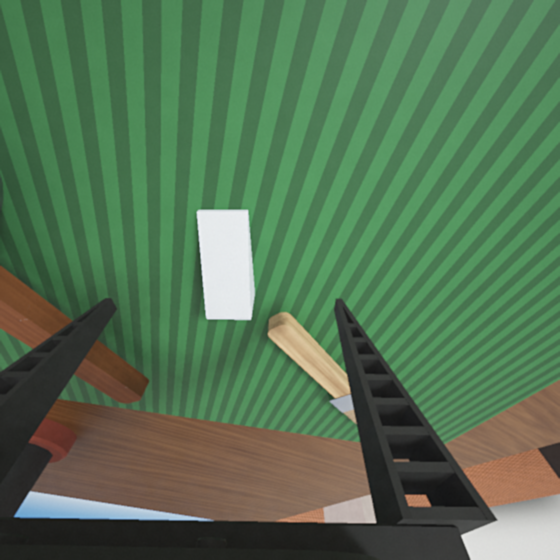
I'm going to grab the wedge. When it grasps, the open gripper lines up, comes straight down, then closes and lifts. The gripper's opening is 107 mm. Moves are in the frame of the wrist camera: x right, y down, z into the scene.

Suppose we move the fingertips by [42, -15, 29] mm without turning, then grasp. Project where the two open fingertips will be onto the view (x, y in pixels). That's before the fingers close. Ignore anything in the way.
[215, 274] and [393, 275]

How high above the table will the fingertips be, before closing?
4 mm

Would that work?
No.

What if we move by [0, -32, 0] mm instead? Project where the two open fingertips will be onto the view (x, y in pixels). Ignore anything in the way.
[114, 237] and [334, 237]

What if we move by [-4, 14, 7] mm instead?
[115, 329] and [323, 330]
